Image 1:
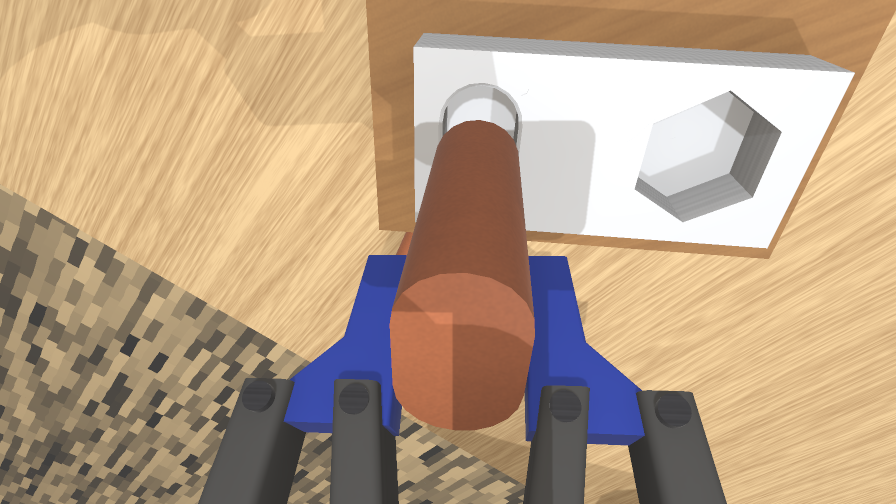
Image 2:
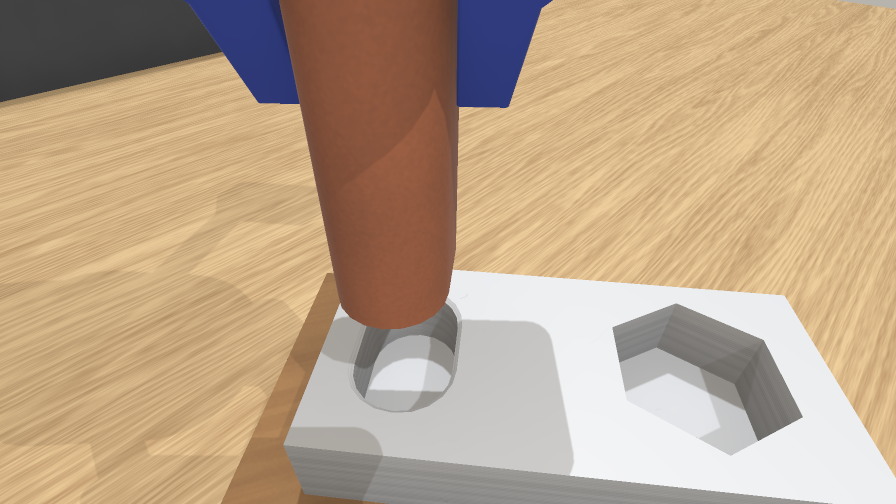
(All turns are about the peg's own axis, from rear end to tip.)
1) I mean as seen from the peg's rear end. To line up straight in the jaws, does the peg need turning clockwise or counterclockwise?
Counterclockwise
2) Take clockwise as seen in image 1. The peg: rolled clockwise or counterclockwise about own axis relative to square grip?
Clockwise
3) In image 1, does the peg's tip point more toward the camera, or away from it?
Away
